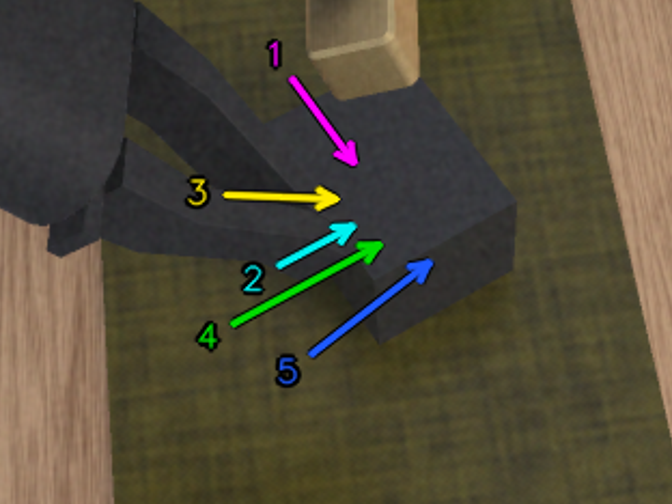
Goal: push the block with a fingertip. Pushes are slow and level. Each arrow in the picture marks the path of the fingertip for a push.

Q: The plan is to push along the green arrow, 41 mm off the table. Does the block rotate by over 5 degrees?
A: Yes.
